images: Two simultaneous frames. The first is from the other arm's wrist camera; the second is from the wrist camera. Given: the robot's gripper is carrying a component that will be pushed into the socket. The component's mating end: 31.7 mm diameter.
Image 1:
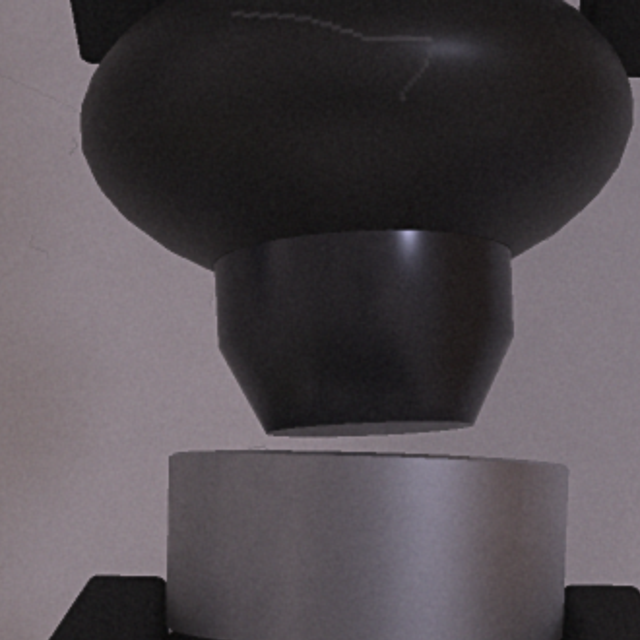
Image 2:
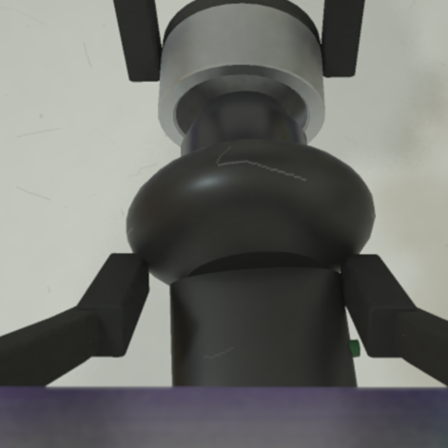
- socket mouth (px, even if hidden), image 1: (369, 460)
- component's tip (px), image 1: (370, 429)
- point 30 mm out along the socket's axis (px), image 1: (377, 189)
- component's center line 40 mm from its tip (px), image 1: (353, 52)
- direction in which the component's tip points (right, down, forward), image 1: [0.04, 1.00, 0.06]
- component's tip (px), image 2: (241, 119)
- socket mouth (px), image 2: (241, 120)
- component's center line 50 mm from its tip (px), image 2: (257, 303)
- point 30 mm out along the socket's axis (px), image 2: (241, 220)
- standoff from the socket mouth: 3 mm
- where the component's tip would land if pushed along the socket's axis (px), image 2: (241, 109)
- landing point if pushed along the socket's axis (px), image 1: (369, 459)

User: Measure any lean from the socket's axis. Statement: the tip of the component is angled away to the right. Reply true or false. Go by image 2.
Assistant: false

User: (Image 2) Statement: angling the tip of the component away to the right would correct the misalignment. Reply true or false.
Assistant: true

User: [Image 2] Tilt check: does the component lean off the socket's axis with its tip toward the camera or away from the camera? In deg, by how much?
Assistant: 0°

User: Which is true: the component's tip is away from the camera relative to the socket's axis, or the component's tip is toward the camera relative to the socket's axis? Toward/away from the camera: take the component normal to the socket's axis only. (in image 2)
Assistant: toward

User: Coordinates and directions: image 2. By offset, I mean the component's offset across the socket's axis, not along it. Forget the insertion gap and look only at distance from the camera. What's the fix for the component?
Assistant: Move it away from the camera.
